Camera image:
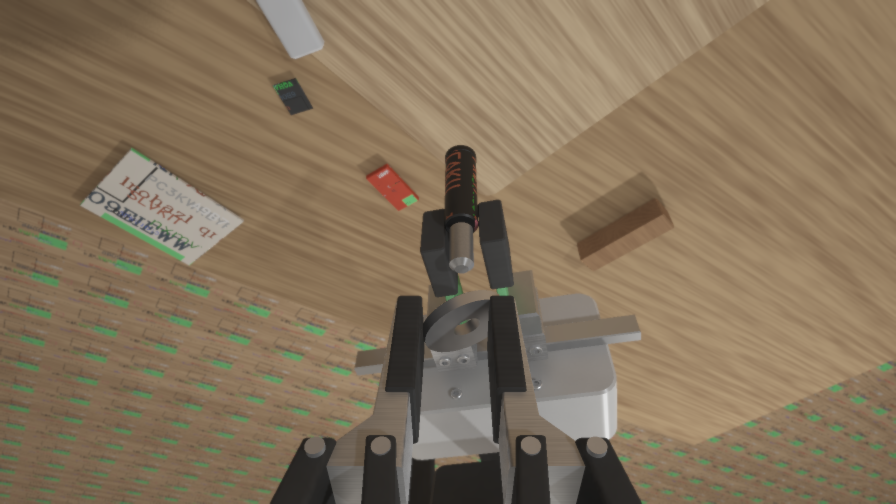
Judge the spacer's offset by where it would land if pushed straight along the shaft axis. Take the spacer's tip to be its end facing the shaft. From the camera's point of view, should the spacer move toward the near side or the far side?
Toward the near side.
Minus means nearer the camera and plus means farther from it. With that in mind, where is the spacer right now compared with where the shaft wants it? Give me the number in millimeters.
+7.8 mm
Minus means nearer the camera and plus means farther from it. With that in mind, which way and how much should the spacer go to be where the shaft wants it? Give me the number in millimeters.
-7.8 mm
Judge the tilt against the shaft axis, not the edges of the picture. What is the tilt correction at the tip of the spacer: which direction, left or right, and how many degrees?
Right, 22°
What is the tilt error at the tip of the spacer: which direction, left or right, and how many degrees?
Left, 22°
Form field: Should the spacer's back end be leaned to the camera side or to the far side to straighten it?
The back end should be leaned 2° to the camera side.
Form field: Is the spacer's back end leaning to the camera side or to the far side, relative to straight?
The back end leans 2° to the far side.
